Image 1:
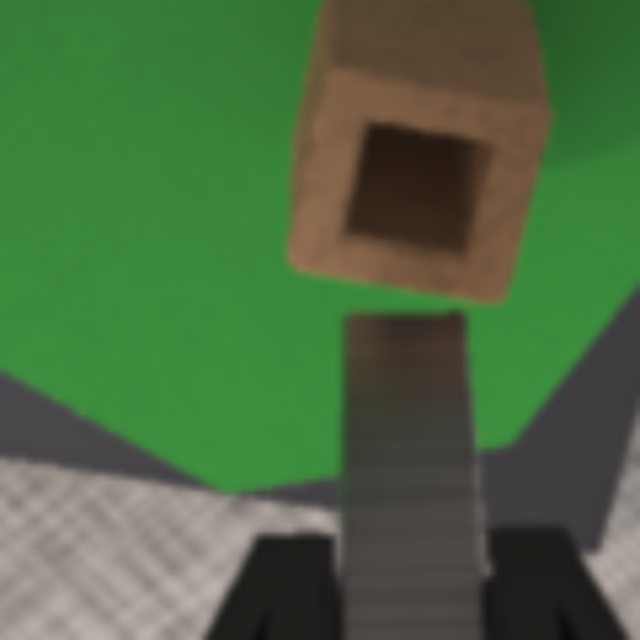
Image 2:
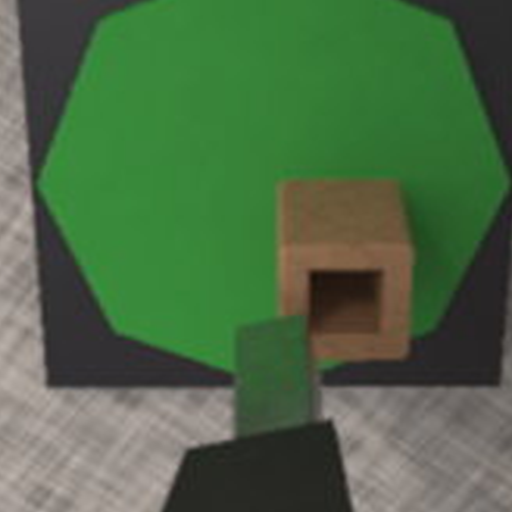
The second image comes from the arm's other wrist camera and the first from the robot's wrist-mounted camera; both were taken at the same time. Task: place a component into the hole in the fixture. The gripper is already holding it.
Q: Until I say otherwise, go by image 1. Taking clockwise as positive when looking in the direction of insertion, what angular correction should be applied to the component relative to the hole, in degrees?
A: 13.0°
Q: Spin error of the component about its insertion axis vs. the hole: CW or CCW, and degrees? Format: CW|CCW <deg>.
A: CCW 13.0
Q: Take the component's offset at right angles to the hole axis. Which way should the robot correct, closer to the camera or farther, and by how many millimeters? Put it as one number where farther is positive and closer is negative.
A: -9.8 mm
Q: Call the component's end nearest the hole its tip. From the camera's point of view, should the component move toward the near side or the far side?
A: Toward the near side.
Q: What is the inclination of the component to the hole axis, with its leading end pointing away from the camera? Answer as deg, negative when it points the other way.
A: 0.1
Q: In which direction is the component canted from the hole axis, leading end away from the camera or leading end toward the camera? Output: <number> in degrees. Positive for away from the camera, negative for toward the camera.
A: 0.1
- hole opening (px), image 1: [418, 191]
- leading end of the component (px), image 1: [406, 367]
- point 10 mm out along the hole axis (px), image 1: [421, 246]
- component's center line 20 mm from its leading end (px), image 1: [409, 501]
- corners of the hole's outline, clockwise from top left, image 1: [368, 122], [495, 145], [467, 258], [343, 236]
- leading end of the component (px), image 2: [277, 350]
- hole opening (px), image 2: [345, 304]
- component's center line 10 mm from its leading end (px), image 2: [279, 388]
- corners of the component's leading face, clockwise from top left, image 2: [233, 327], [305, 311], [321, 374], [250, 389]
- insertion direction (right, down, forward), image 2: [-0.03, -0.46, 0.89]
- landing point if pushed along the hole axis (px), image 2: [276, 309]
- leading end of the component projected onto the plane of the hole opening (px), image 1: [403, 297]
